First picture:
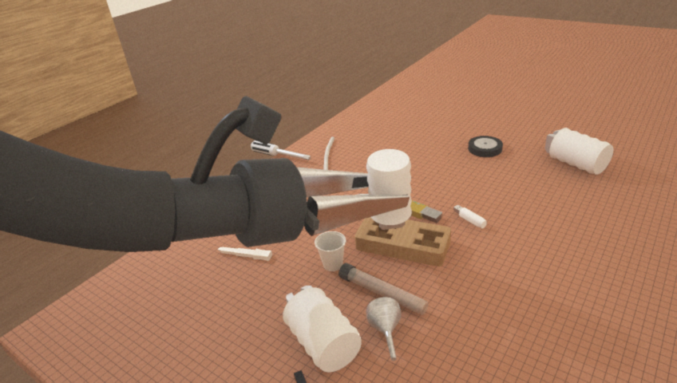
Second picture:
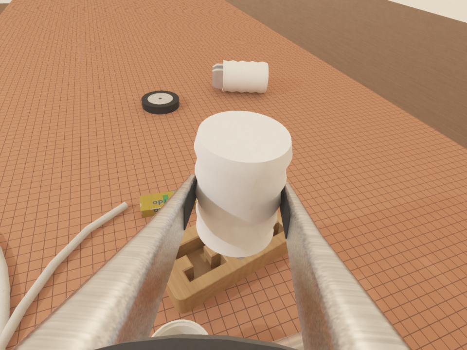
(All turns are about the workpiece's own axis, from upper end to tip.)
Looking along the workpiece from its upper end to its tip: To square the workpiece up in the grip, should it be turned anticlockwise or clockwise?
Anticlockwise
